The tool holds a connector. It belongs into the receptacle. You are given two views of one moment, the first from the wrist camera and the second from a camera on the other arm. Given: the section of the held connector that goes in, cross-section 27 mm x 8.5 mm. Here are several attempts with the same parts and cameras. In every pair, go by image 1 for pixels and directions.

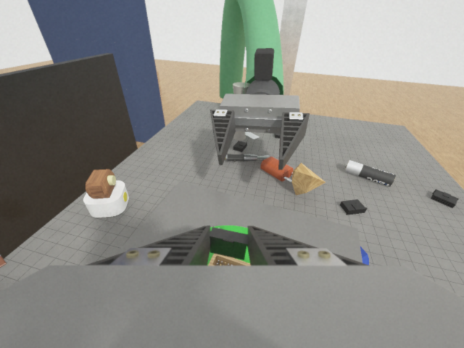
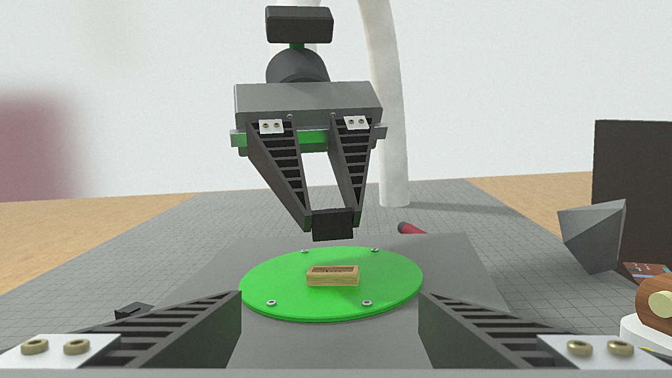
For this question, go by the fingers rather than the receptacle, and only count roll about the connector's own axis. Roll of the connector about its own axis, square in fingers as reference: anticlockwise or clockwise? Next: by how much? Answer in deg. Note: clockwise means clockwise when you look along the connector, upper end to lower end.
Clockwise, 11.9°

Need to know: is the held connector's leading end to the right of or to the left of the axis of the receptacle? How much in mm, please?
Left, 2 mm

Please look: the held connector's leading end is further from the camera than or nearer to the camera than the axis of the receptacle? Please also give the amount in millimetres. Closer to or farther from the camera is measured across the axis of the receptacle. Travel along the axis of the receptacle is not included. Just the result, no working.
Nearer, 2 mm

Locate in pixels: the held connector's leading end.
(228, 252)

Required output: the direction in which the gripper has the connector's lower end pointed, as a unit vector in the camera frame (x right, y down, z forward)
[-0.07, 0.84, 0.54]

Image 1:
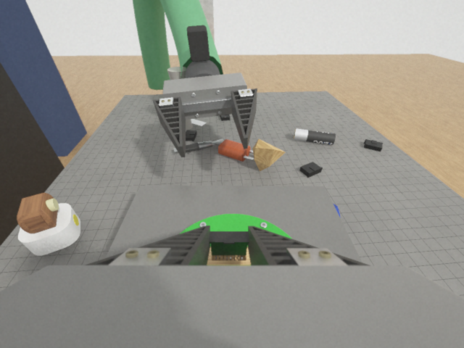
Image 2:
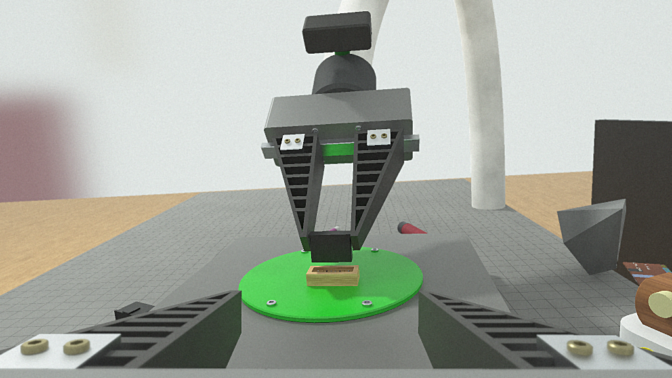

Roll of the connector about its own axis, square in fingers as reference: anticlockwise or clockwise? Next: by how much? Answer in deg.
0.0°

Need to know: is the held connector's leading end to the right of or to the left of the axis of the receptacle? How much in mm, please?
0 mm

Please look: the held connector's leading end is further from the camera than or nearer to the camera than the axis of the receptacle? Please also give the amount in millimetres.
0 mm

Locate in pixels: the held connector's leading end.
(228, 250)

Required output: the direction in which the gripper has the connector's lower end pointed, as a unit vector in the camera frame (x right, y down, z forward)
[-0.01, 0.77, 0.64]

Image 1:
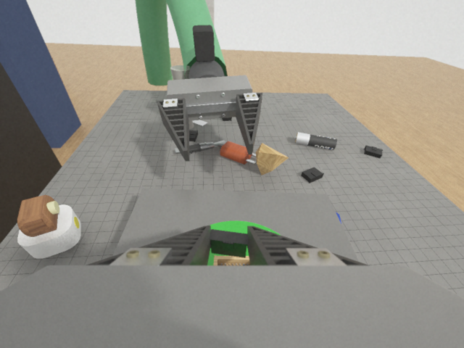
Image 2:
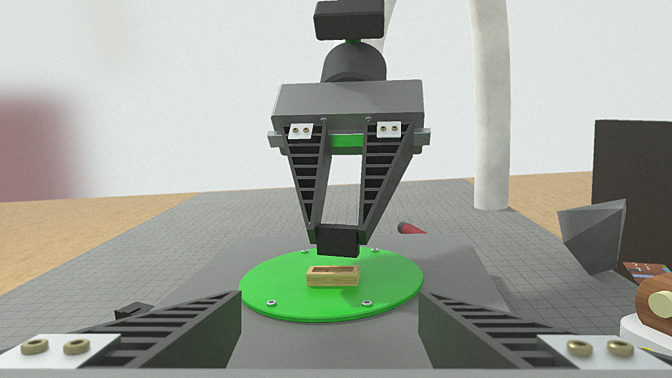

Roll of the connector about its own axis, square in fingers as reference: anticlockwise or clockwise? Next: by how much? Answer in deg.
Clockwise, 8.6°

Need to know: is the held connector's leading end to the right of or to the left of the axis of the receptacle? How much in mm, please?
Left, 6 mm

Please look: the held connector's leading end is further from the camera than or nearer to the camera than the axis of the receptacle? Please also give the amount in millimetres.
Further, 5 mm

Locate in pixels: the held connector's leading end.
(229, 250)

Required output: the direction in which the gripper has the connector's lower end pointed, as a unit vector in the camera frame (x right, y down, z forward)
[-0.01, 0.77, 0.64]

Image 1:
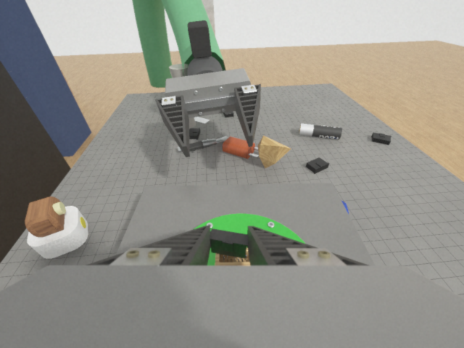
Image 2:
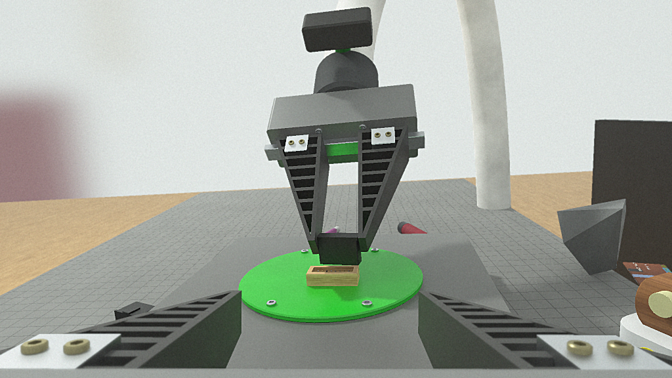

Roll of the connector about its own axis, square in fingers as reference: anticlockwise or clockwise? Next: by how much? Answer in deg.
Clockwise, 11.0°

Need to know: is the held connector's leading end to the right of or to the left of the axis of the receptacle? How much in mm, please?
Left, 6 mm

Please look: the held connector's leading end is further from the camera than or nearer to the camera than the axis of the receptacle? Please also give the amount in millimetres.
Further, 2 mm

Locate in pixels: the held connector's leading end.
(229, 250)

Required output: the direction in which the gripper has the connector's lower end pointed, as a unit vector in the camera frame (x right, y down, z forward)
[-0.01, 0.77, 0.64]

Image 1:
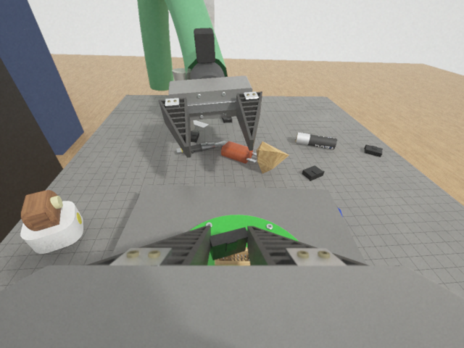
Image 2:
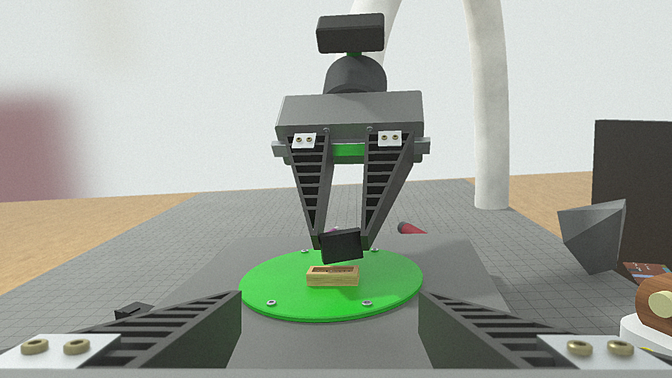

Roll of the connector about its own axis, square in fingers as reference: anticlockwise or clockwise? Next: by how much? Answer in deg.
Anticlockwise, 20.2°

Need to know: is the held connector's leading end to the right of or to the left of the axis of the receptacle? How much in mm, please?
Left, 7 mm

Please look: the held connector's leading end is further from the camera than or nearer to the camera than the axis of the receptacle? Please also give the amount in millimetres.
Nearer, 1 mm

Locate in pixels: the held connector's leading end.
(227, 251)

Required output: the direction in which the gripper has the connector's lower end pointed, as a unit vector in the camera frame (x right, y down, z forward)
[-0.08, 0.79, 0.61]

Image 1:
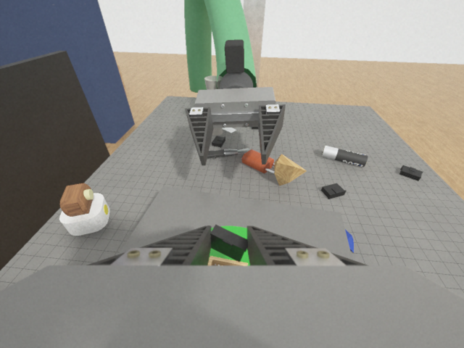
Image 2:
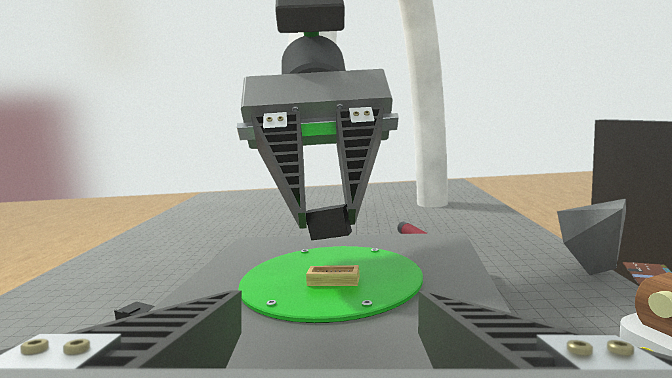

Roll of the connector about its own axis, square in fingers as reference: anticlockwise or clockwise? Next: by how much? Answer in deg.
Clockwise, 23.2°

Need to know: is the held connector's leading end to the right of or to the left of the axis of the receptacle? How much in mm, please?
Left, 1 mm

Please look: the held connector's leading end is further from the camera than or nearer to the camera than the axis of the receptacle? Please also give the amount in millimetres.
Further, 2 mm

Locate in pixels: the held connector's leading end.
(226, 250)

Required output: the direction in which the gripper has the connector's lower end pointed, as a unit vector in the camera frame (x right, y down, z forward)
[-0.18, 0.73, 0.65]
